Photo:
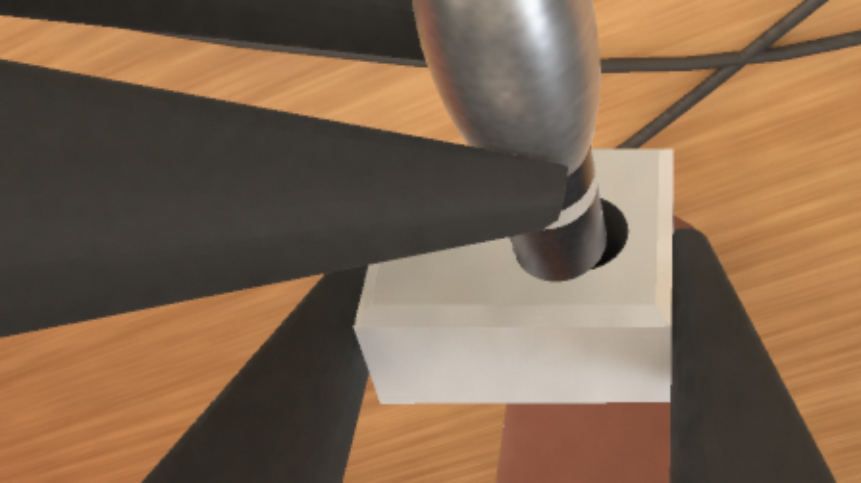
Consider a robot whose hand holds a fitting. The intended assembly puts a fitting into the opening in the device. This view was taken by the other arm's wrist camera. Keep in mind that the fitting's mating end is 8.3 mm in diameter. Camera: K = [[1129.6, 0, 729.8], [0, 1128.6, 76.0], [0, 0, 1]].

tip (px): (560, 242)
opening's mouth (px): (581, 232)
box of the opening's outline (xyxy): [535, 197, 626, 269]
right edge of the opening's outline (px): (625, 227)
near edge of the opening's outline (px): (584, 268)
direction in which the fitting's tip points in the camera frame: [0.01, 0.64, 0.77]
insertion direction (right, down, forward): [-0.04, 0.71, 0.70]
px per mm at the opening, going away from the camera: 7.7
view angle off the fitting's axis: 32.5°
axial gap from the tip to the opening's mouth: 11.0 mm
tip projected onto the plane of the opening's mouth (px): (568, 312)

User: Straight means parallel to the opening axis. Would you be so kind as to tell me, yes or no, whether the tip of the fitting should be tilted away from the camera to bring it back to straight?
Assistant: No

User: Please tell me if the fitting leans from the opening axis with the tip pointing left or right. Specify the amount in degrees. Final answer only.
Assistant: right, 3.8°

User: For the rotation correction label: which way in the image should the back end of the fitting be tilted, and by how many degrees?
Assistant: Right, 3.8°

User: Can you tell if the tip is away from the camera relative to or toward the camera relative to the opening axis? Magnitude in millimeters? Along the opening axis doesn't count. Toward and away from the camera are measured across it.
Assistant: toward, 9.5 mm

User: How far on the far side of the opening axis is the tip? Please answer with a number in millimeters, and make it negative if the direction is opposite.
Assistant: -9.5
